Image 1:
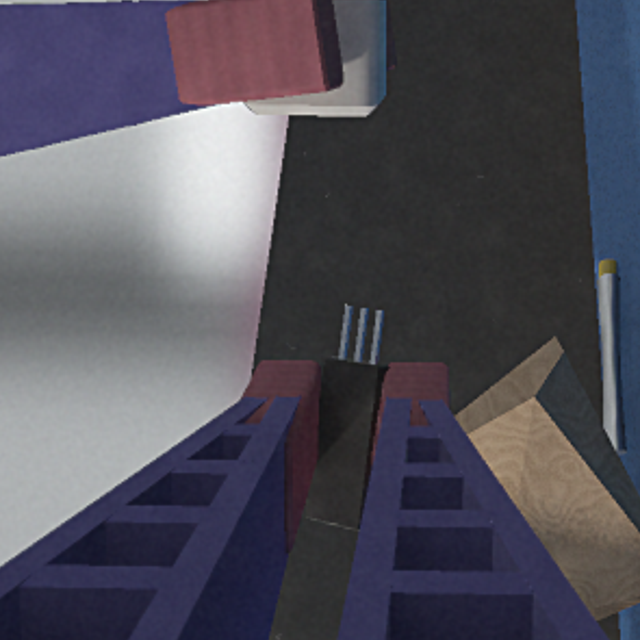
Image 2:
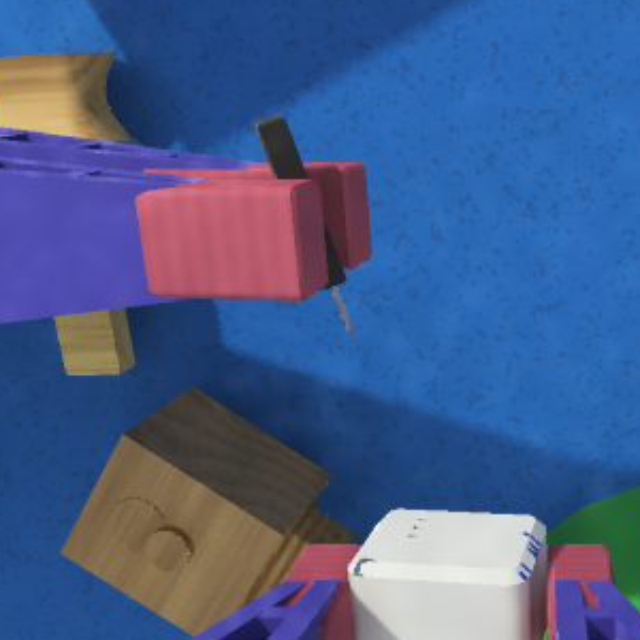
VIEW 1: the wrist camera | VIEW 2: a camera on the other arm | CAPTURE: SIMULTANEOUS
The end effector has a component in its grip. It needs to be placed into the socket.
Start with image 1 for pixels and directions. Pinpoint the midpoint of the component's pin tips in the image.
(364, 307)
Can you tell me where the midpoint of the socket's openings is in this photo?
(332, 112)
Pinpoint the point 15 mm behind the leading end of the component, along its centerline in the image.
(350, 417)
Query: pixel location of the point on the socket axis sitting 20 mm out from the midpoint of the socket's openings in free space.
(333, 248)
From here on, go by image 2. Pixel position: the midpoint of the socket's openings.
(418, 526)
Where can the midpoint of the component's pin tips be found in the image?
(350, 331)
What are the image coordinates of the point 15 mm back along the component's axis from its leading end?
(309, 226)
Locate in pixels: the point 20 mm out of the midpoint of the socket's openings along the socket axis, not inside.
(408, 389)
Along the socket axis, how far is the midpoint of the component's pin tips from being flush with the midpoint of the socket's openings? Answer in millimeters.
26.3 mm
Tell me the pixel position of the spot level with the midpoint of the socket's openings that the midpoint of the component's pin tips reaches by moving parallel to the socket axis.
(365, 507)
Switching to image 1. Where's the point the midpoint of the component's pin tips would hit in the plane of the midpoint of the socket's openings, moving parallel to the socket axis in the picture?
(365, 119)
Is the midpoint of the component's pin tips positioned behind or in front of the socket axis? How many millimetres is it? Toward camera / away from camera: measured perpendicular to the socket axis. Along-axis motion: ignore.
9.8 mm in front
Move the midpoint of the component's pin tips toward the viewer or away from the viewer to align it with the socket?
Away
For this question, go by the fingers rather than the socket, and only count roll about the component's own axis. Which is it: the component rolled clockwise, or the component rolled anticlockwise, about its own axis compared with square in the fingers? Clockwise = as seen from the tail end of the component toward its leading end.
Anticlockwise
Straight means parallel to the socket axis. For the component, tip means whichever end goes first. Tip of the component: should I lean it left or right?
Left.
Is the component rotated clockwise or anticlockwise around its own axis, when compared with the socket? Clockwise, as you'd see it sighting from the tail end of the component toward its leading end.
Anticlockwise
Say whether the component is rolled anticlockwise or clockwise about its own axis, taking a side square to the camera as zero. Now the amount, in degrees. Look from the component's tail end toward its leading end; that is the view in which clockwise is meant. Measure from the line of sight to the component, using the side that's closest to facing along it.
30° anticlockwise
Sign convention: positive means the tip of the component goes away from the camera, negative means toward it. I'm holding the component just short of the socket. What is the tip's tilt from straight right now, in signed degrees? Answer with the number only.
14
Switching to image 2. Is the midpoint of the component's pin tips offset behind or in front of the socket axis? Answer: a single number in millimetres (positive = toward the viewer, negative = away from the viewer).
-8.1
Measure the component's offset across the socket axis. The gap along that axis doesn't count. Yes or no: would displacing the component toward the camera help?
Yes
